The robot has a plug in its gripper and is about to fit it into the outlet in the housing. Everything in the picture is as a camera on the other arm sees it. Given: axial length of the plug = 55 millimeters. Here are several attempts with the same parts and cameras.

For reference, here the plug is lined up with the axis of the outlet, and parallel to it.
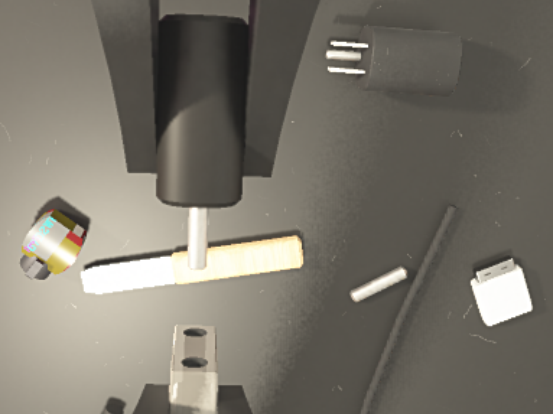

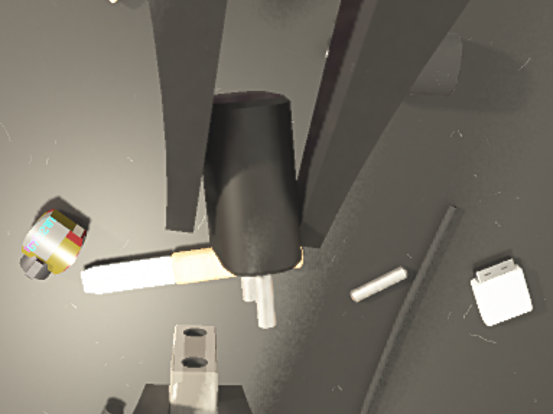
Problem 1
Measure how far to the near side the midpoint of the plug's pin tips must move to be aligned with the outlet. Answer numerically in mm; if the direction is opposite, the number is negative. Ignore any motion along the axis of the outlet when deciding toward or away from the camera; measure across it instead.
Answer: 7.1
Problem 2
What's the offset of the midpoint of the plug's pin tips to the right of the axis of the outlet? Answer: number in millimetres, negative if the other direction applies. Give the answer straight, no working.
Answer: 15.8
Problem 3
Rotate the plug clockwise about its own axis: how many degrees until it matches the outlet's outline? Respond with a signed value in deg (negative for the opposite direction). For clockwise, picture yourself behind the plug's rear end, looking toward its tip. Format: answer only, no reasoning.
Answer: 8
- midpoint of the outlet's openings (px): [194, 346]
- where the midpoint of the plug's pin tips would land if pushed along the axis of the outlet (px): [257, 338]
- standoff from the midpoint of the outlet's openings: 7.0 mm

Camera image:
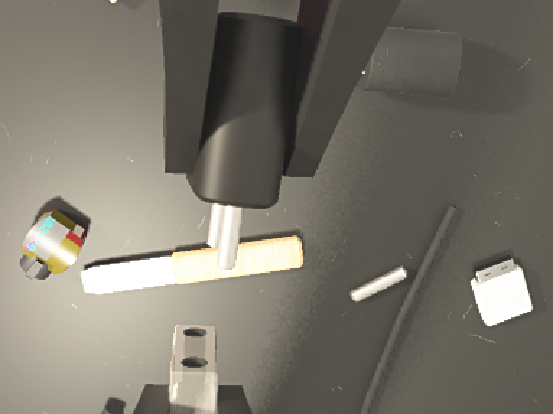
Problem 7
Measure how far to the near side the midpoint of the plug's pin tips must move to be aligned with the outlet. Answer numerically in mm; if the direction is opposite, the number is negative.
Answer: -0.8
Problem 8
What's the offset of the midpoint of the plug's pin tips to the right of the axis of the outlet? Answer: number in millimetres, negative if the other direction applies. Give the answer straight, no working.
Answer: 5.5
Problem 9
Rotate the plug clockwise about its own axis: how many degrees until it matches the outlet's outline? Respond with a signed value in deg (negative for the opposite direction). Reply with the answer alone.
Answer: 6
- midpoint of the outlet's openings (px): [194, 346]
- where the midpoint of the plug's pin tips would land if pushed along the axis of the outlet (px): [217, 348]
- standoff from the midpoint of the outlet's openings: 23.6 mm

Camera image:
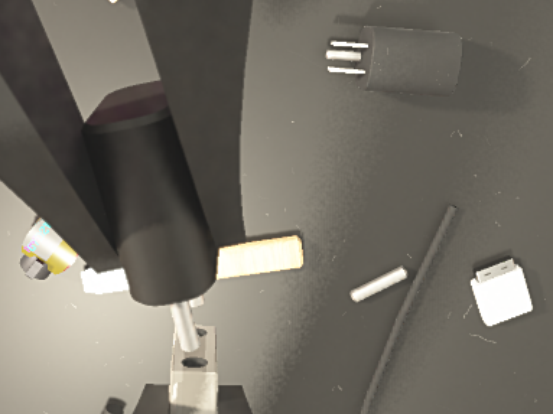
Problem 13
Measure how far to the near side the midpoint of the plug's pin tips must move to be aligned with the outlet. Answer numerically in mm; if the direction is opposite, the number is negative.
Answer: -6.3
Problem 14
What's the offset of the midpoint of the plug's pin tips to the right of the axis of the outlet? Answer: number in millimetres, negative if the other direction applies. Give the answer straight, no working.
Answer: -0.3
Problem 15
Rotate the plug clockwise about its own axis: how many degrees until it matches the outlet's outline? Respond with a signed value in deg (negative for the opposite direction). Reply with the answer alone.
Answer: -5
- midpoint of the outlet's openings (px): [194, 346]
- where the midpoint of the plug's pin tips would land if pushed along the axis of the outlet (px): [193, 356]
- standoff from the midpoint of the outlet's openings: 8.2 mm

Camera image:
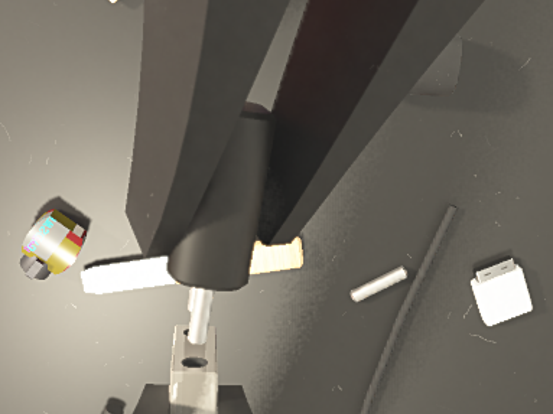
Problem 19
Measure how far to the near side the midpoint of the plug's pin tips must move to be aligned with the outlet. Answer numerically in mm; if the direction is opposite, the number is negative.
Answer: 0.1
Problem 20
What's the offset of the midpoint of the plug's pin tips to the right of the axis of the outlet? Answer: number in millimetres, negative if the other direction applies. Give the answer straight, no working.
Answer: 0.1
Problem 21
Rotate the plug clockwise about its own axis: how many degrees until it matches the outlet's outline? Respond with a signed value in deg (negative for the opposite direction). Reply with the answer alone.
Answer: 2
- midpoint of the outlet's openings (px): [194, 346]
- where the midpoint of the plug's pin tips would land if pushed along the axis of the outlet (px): [195, 346]
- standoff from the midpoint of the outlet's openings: 5.5 mm
